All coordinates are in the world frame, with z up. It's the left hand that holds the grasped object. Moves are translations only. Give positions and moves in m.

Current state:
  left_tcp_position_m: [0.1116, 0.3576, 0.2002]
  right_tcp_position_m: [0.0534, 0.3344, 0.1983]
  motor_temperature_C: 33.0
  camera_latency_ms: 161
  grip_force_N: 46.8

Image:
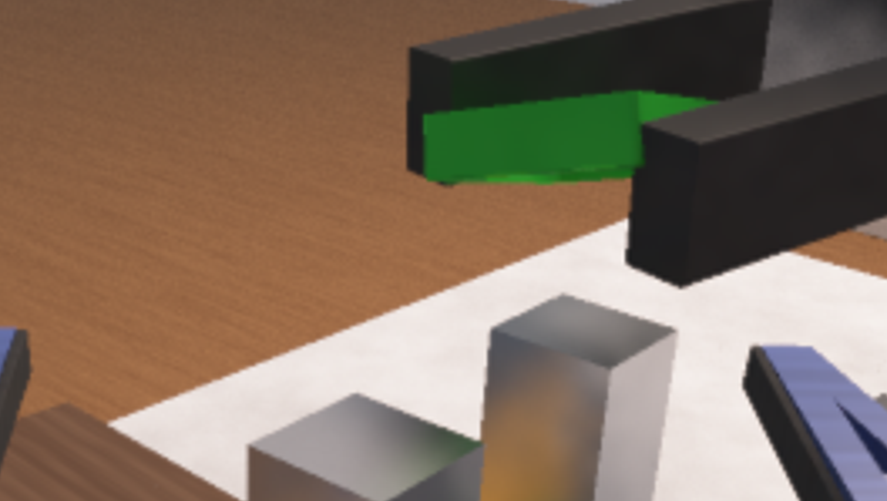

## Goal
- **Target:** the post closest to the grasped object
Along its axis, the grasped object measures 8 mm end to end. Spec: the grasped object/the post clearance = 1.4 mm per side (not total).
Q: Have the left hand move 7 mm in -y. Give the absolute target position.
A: [0.1116, 0.3506, 0.2002]
